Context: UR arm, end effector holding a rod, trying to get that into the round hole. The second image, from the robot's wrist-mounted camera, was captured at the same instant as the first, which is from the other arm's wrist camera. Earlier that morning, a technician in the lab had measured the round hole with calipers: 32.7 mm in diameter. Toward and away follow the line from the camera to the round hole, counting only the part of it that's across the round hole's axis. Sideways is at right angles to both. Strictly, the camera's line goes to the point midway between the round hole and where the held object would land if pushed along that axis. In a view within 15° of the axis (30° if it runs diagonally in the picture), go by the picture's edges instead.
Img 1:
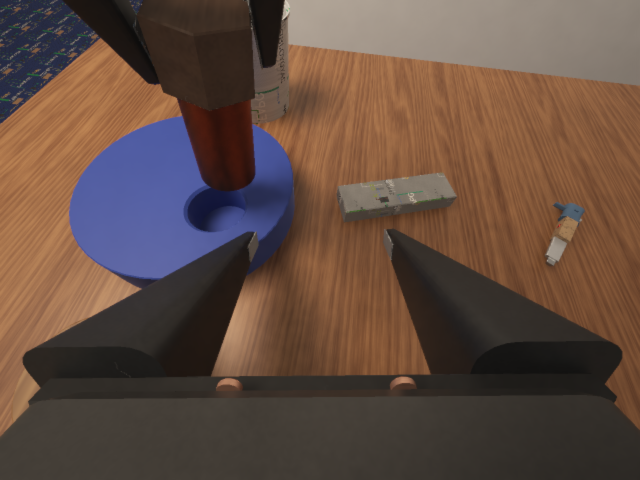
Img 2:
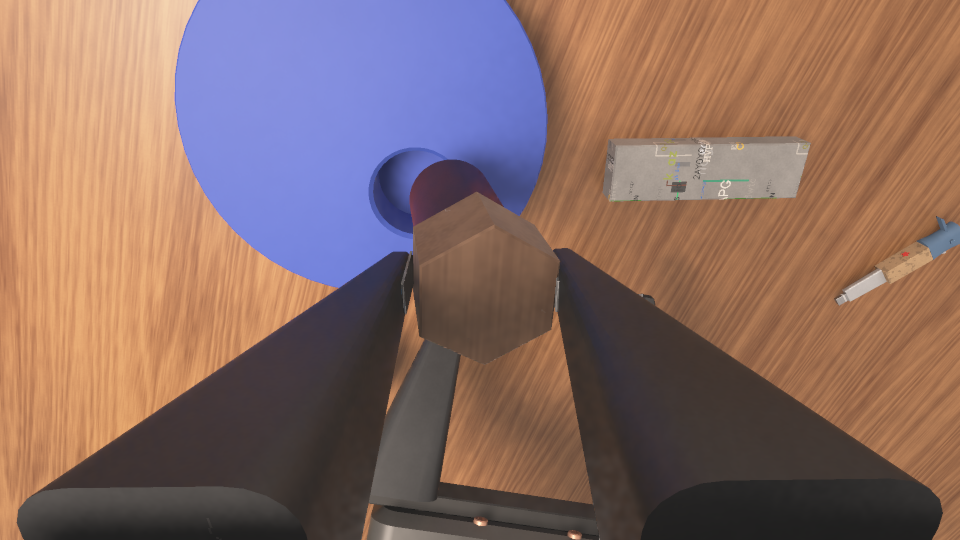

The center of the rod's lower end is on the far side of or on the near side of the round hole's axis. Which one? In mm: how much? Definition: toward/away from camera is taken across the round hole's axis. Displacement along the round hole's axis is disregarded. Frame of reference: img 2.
Near side, 6 mm

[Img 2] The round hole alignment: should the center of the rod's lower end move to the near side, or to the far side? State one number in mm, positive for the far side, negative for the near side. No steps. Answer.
6

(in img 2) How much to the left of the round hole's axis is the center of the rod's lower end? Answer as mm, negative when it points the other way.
-12

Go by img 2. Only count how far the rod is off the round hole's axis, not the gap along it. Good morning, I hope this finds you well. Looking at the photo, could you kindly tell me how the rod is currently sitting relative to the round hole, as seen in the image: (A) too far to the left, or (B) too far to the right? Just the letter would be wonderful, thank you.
B

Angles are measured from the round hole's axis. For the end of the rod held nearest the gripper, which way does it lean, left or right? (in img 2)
right

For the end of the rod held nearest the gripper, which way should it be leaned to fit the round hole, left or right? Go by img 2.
left

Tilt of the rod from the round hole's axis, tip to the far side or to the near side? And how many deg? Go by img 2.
Far side, 1°

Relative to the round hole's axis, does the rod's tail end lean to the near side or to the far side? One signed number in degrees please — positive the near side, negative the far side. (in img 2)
1

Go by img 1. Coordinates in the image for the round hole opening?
[216, 206]

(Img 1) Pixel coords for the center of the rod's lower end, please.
[229, 173]

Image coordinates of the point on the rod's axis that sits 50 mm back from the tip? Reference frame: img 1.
[210, 74]

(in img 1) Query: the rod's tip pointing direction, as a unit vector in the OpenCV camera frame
[-0.15, 0.52, 0.84]

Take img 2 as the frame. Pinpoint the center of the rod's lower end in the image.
[450, 198]

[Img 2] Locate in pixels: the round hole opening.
[417, 195]

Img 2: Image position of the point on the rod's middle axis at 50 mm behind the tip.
[474, 262]

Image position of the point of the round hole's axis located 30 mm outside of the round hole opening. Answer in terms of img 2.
[413, 226]

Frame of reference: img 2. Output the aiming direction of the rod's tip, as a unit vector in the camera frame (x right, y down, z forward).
[-0.17, -0.44, 0.88]

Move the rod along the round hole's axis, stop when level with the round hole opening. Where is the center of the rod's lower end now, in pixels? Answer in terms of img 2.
[449, 181]

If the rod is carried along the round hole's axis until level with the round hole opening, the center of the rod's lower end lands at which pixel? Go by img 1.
[237, 196]

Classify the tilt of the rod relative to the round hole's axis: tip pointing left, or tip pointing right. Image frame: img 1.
Left
